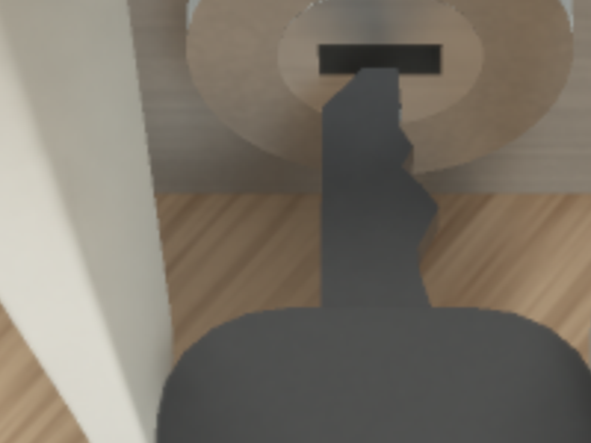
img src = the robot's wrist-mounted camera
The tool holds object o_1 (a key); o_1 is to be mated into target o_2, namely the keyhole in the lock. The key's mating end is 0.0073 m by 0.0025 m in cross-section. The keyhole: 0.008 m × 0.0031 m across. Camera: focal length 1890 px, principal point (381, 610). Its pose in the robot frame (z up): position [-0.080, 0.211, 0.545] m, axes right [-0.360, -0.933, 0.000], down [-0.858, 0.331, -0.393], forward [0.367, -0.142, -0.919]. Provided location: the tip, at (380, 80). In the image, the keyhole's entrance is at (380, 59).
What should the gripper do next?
It's lined up and straight, so slide it straight in.

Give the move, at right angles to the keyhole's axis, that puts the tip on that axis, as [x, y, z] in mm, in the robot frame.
[0.0, 0.0, 0.0]

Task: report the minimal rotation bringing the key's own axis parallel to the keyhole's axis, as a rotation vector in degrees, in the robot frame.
[0, 0, 0]

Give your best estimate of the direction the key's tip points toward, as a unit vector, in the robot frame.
[0.93, -0.36, 0.00]
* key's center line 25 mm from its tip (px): (381, 422)
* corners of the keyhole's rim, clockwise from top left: (317, 43), (442, 43), (441, 75), (319, 75)
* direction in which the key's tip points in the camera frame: [0.00, -0.92, 0.39]
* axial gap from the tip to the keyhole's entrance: 1.7 mm
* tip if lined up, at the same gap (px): (380, 80)
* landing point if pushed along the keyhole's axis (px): (380, 59)
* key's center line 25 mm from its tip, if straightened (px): (380, 422)
